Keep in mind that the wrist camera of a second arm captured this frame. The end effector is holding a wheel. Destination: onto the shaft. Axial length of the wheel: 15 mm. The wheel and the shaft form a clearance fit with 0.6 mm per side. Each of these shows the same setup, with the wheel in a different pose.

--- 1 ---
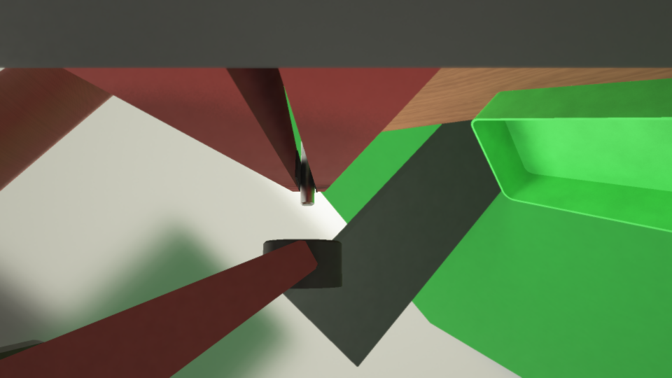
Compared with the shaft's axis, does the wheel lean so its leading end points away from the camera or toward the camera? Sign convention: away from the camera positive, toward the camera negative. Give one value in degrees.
-2
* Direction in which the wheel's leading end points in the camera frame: [0.00, -0.98, 0.21]
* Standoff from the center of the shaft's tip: 13.0 mm

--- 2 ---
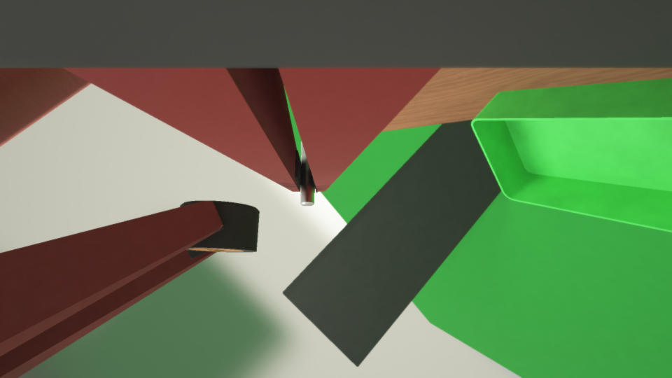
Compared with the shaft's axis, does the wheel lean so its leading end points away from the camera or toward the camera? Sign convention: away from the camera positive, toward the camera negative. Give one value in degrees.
-1
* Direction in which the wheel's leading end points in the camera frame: [0.02, -0.97, 0.22]
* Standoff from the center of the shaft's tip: 0.9 mm

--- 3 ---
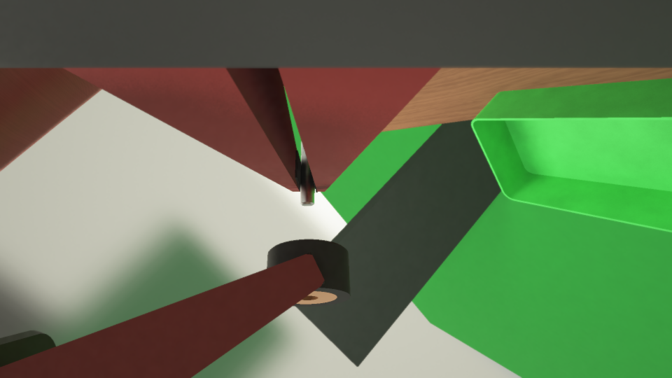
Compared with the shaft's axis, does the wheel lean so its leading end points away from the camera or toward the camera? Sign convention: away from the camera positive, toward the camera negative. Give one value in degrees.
+15
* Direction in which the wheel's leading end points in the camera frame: [-0.03, -0.88, 0.48]
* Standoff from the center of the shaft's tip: 16.9 mm

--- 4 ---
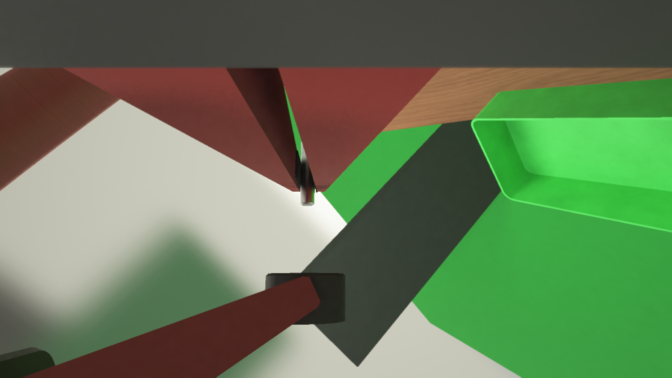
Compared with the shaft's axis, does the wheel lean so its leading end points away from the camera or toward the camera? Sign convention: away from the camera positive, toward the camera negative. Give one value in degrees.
0
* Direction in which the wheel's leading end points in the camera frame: [0.00, -0.97, 0.24]
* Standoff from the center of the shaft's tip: 23.7 mm

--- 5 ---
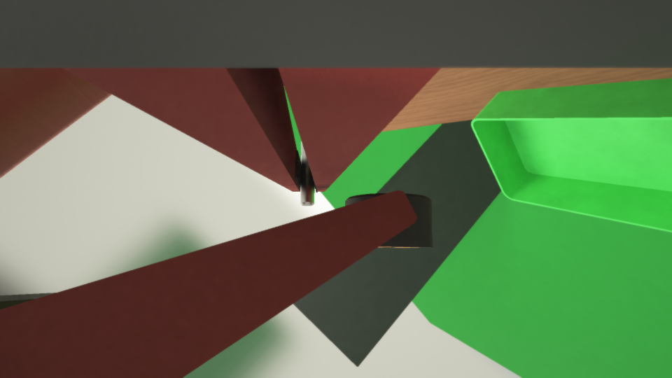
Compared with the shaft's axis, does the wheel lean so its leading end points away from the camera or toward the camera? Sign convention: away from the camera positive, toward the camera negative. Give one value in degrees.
-4
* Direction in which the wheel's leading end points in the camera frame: [0.01, -0.99, 0.17]
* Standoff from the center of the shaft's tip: 1.1 mm

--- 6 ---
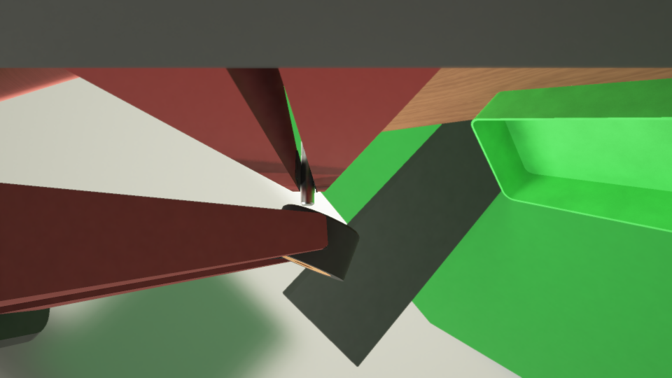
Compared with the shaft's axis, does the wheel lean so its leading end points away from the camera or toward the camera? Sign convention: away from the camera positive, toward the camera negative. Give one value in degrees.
+1
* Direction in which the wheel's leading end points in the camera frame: [0.37, -0.89, 0.27]
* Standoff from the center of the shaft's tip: 7.4 mm

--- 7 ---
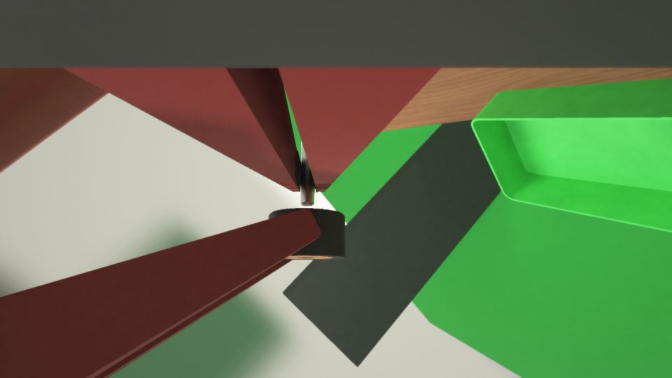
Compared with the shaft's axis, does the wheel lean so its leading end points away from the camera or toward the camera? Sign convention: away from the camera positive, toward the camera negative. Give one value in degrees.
0
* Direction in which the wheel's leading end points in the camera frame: [0.00, -0.97, 0.24]
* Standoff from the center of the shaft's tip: 3.4 mm

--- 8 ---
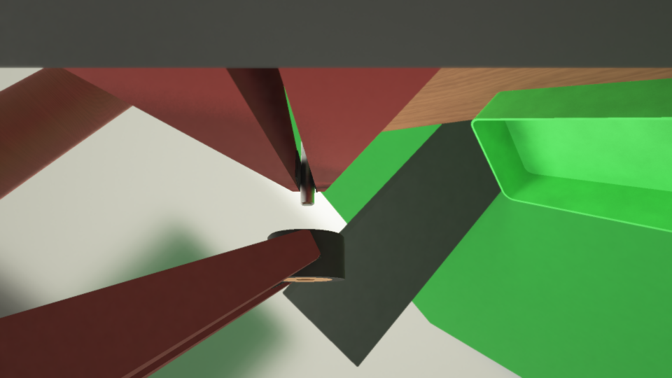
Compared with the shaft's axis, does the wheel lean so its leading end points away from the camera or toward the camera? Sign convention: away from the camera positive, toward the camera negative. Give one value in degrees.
+4
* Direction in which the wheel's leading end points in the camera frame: [-0.01, -0.95, 0.31]
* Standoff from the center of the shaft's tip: 10.8 mm
